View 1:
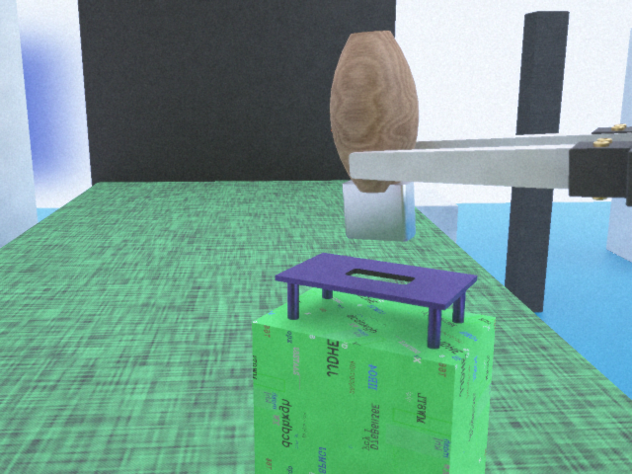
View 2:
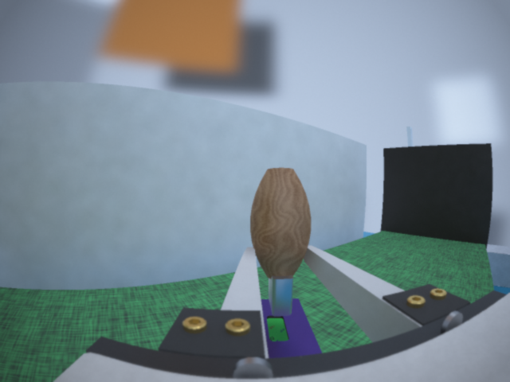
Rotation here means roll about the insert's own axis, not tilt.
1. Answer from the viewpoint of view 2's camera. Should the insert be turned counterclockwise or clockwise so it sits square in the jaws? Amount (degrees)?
0 degrees
